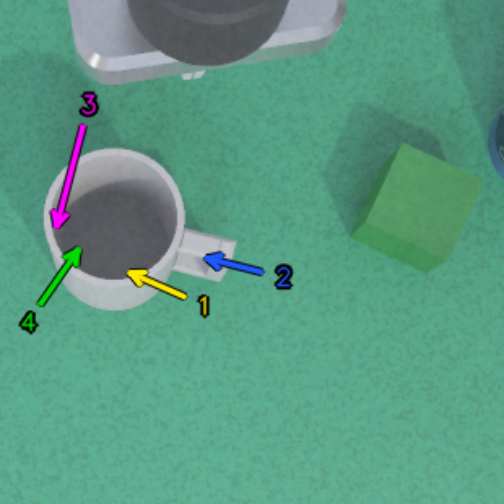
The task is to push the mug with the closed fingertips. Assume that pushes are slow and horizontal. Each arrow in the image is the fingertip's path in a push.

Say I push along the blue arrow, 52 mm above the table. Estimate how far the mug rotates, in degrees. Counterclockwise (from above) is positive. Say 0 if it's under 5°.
0
